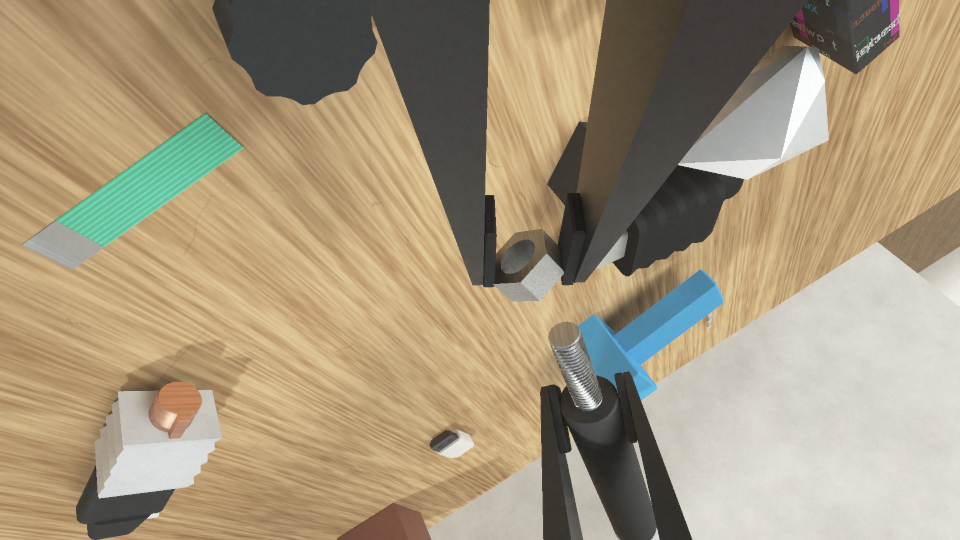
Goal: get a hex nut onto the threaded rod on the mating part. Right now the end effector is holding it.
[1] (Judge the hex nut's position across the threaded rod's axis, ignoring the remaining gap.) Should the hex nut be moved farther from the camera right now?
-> Yes
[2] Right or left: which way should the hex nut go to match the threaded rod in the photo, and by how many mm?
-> Right, 1.0 mm
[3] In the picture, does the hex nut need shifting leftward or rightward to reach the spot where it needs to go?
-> It needs shifting rightward.
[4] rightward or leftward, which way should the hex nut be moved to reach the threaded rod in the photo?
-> rightward
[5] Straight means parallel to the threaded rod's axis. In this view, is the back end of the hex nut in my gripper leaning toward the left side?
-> Yes
